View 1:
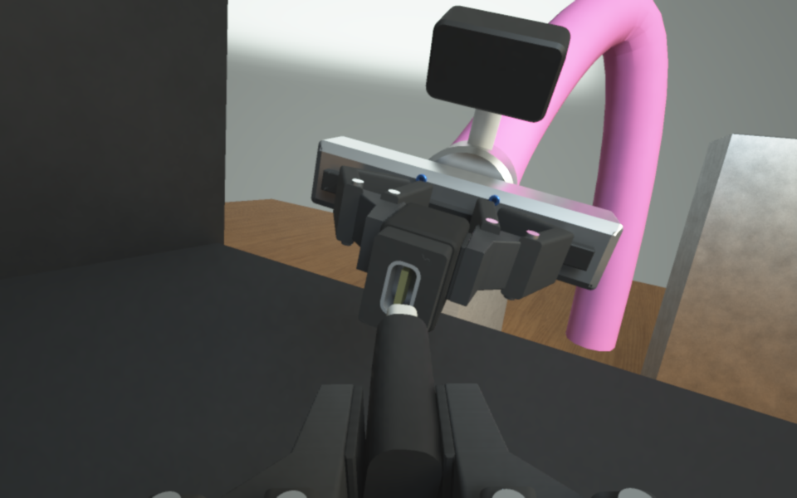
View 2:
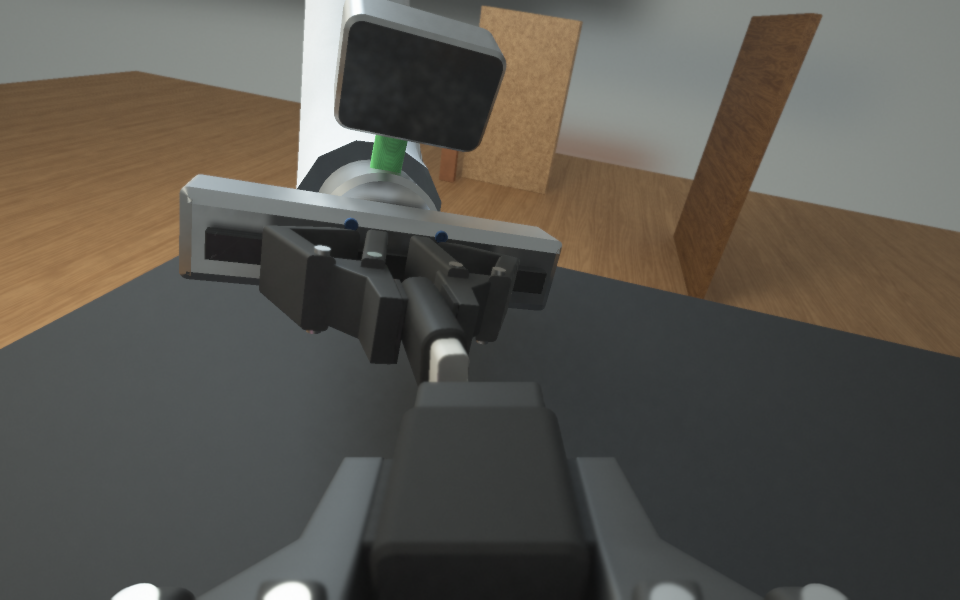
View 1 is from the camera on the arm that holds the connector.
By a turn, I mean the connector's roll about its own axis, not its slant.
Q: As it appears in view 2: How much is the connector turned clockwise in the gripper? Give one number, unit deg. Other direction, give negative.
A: -8
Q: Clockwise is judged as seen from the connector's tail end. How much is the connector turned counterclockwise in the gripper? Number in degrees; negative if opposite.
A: -8
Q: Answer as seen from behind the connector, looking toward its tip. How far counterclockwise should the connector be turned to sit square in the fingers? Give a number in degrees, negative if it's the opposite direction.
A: 8
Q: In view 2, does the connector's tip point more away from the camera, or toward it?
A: toward
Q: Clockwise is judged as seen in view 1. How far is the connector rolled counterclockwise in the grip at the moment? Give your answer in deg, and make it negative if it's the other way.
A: -8
